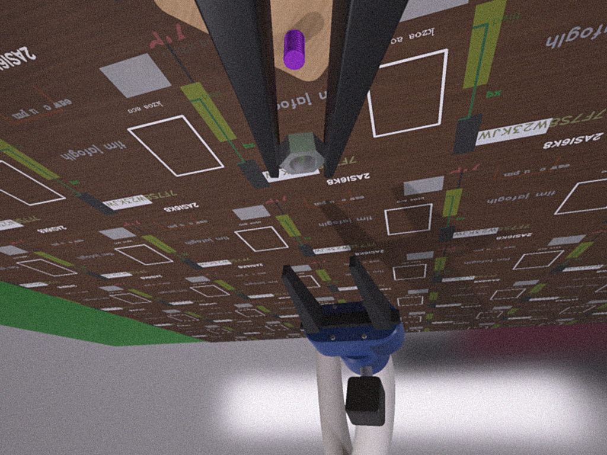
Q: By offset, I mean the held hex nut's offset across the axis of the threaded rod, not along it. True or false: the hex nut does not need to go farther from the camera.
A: True
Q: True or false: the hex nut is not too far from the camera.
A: False
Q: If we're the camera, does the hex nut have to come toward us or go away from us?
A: toward us
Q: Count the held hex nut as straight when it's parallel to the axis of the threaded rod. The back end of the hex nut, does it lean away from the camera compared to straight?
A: Yes
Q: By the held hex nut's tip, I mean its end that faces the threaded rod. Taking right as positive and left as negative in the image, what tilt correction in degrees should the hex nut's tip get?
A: 8.1°
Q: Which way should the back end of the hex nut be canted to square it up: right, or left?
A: It should be canted left.
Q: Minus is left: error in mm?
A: 2.8 mm
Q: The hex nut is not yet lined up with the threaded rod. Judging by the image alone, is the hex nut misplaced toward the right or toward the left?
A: Toward the right
